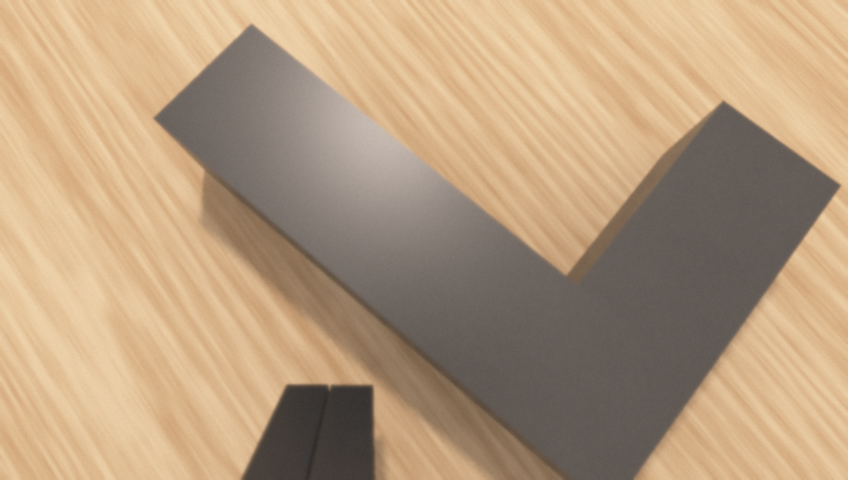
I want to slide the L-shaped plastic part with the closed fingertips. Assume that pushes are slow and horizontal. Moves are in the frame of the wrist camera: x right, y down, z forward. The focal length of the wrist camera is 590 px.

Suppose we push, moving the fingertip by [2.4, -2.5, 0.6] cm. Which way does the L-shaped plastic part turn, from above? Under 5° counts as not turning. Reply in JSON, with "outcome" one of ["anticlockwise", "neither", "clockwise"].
{"outcome": "neither"}
